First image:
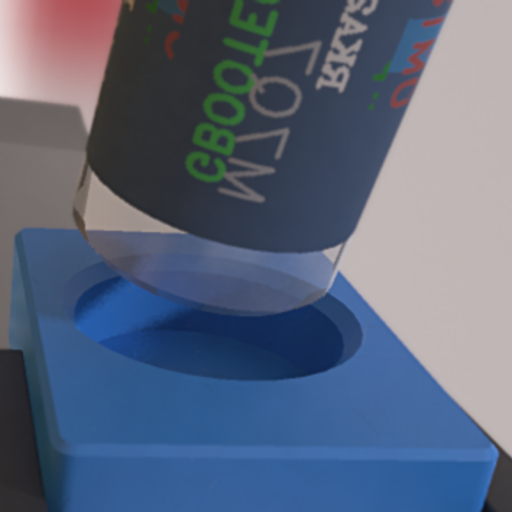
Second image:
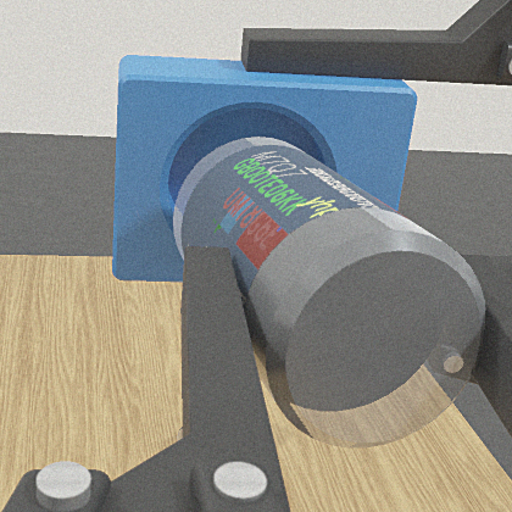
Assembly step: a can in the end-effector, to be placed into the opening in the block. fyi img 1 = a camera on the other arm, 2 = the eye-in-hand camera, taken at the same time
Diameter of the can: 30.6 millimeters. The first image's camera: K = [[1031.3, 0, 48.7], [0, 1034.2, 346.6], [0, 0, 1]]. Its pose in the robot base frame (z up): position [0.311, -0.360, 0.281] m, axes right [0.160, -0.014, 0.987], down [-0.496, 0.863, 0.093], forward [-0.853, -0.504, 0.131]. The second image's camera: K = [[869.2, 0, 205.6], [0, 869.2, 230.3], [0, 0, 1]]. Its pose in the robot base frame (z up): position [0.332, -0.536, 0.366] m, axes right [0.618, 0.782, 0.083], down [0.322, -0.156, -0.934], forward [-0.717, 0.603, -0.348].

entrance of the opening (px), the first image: (209, 309)
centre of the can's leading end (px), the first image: (198, 249)
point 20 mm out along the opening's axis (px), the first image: (235, 141)
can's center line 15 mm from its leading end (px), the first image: (238, 128)
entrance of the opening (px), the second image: (249, 188)
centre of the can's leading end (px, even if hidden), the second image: (249, 214)
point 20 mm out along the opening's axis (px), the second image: (263, 231)
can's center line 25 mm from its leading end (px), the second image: (293, 258)
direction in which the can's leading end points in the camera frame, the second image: [-0.24, -0.31, 0.92]
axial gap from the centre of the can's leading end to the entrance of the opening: 7.1 mm
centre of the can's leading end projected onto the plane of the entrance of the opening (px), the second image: (245, 199)
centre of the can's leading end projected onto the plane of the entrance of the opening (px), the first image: (189, 306)

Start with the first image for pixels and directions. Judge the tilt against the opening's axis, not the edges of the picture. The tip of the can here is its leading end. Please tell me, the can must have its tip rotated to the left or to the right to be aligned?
To the right.

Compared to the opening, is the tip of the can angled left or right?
Left.

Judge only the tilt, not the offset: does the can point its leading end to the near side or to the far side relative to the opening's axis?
far side

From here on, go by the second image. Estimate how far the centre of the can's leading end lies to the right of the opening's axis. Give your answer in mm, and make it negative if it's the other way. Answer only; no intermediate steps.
-1.4
